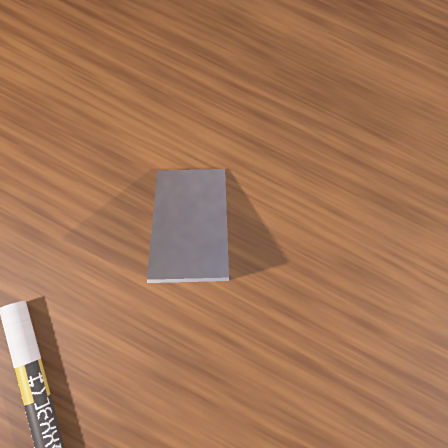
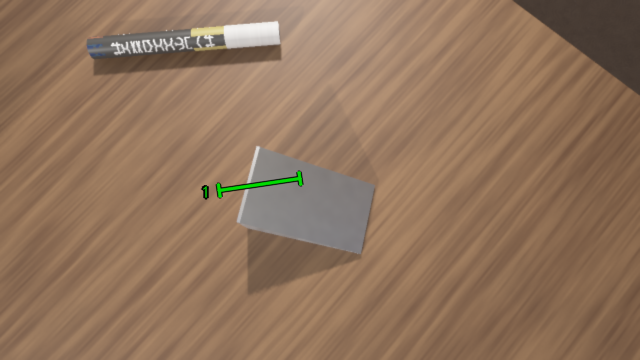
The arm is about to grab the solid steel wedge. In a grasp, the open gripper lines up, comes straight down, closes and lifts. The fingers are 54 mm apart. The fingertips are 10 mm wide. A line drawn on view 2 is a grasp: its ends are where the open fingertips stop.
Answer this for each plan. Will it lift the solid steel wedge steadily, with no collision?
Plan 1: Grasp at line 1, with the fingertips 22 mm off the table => No.
